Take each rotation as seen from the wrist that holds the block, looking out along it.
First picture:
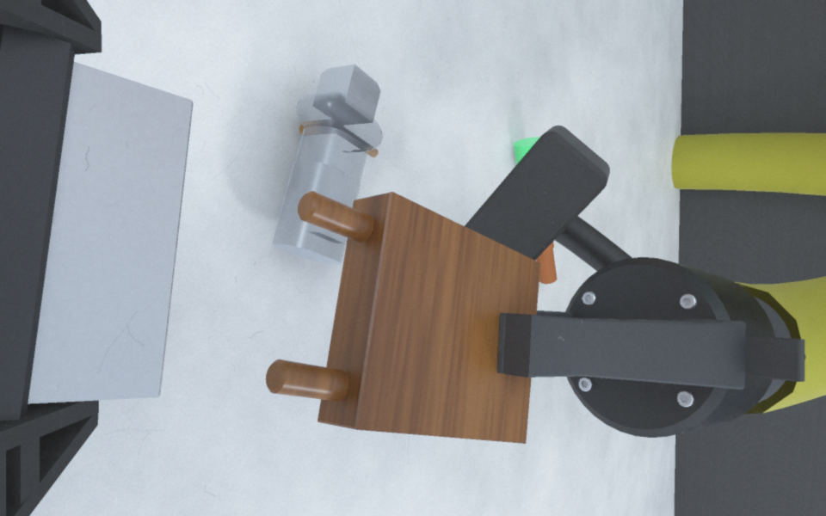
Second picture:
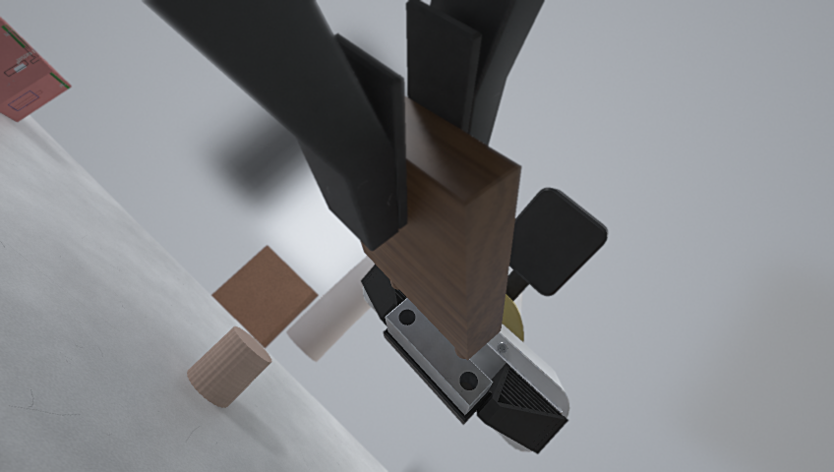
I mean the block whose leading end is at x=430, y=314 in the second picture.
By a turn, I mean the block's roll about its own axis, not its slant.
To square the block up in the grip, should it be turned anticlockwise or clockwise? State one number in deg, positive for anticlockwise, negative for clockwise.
3
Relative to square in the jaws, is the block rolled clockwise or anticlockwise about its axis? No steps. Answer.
clockwise
